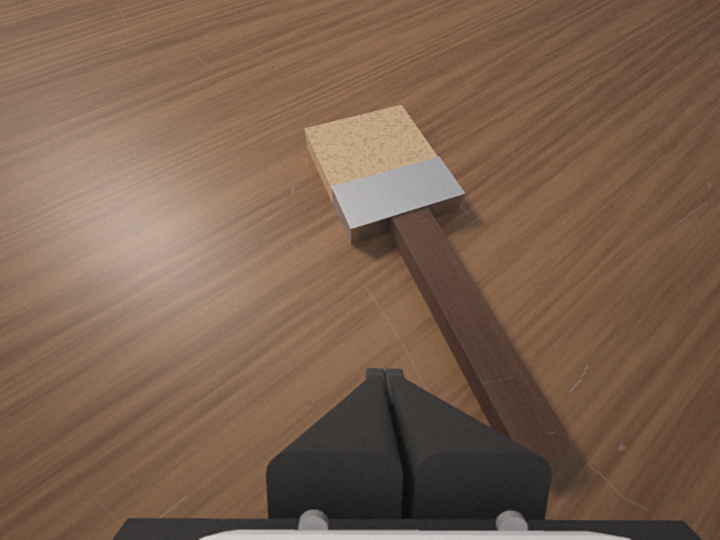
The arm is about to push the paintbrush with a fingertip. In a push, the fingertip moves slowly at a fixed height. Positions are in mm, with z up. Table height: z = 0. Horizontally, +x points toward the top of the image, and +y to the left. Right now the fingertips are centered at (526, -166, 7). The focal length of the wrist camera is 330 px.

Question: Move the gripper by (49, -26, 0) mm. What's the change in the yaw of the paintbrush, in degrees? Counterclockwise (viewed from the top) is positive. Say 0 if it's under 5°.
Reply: 13
